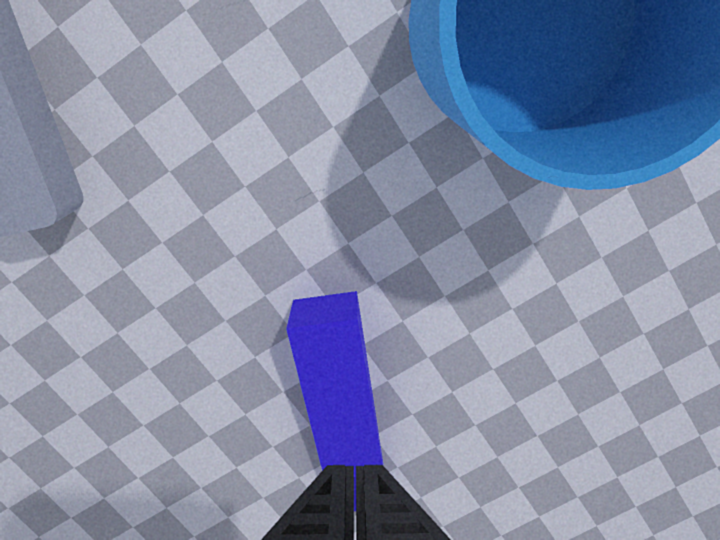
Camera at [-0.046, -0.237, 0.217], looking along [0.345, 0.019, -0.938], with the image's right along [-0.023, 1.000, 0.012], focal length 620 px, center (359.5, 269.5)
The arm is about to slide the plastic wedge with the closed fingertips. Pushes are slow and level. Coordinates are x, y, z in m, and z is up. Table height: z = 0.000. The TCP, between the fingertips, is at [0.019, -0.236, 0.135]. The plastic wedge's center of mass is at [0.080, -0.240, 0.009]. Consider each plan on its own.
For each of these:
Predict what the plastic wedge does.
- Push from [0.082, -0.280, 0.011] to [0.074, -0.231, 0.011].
It slides, and turns clockwise by about 25° (seen from above).
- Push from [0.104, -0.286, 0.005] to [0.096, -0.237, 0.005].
It slides, and turns counterclockwise by about 25° (seen from above).
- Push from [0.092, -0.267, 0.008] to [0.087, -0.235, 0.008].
It slides, and turns counterclockwise by about 30° (seen from above).
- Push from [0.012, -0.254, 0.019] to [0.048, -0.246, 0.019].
It slides along with almost no turn.
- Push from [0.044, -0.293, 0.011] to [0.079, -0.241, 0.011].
It slides, and turns clockwise by about 15° (seen from above).
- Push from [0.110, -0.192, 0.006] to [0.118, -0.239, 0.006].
It slides, and turns clockwise by about 25° (seen from above).
